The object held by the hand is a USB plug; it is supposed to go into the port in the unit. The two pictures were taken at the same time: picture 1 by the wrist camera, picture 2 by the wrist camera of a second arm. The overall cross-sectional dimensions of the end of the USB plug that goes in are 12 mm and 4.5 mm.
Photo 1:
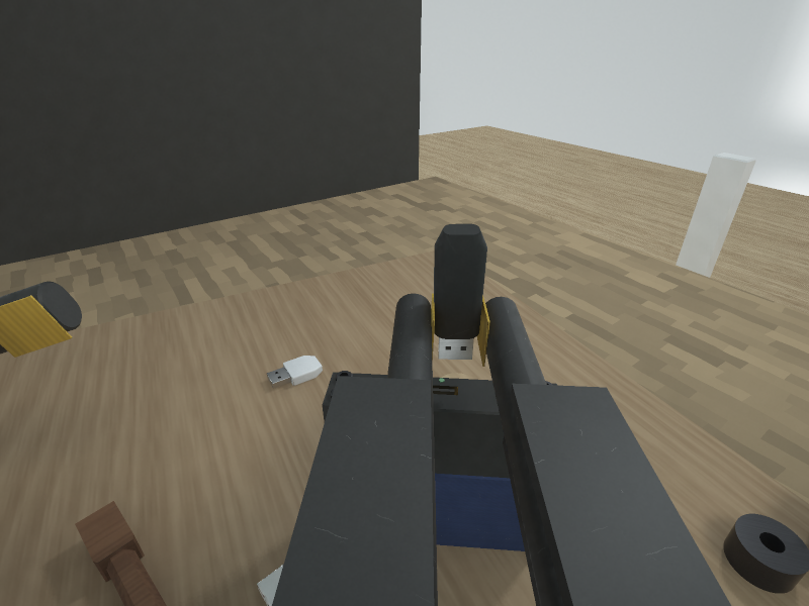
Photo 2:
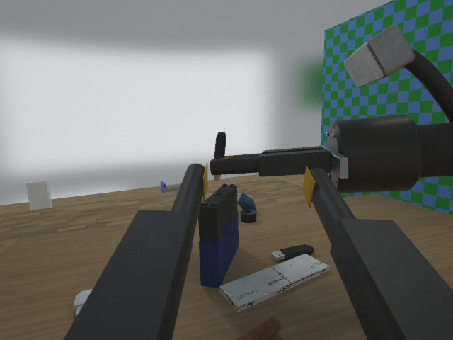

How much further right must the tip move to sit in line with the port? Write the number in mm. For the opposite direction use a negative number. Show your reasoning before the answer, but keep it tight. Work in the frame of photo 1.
Tip at [455, 355], port at [441, 389]
Gap along the axis ≈ 14.7 mm
Pushed straight in, it lands at [452, 386]
Its miss has a component of 10.8 px right
Scale that way ≈ 2.7 px/mm
Offset = 10.8 / 2.7 = 4.0 mm
=> -4.0

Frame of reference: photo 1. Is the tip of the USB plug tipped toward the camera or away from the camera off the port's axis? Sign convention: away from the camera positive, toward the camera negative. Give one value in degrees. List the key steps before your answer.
If it were straight, the USB plug would be seen about 52° from end-on
It's seen about 45° from end-on
Its top leans 52 - 45 = 7° toward the camera, so its tip points away from the camera
=> 7

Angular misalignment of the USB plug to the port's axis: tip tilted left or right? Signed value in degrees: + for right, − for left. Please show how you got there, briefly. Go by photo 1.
Tip at [455, 355]
50 mm back along its center line: [461, 233]
If it were straight, that would be at [464, 223]
The difference has a component of 3.0 px left
At about 3.41 px/mm, that's 3.0 / 3.41 = 0.9 mm
Its top leans asin(0.9 / 50) = 1° that way, so its tip points right
=> 1

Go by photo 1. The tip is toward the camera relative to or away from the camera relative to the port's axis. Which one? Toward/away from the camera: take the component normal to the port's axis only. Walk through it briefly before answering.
Photo 1: tip at [455, 355], port at [441, 389]
Photo 2: tip at [217, 180], port at [218, 194]
Let g be the gap along the axis, d the offset away from photo 1's camera, and s the offset to the right in photo 1
s ≈ 4.0 mm
In photo 1 it looks 12.5 mm out along the axis: 0.74 g + 0.67 d - 0.01 s = 12.5
In photo 2 it looks -0.9 mm across the axis (right is positive): -0.94 d + 0.34 s = -0.9
Solving: g = 14.8 mm, d = 2.4 mm
=> away
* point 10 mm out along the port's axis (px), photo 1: [442, 368]
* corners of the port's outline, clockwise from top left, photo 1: [425, 384], [458, 386], [458, 395], [424, 393]
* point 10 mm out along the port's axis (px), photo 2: [218, 185]
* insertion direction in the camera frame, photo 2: [0.03, 0.98, 0.17]
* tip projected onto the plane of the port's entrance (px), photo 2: [217, 193]
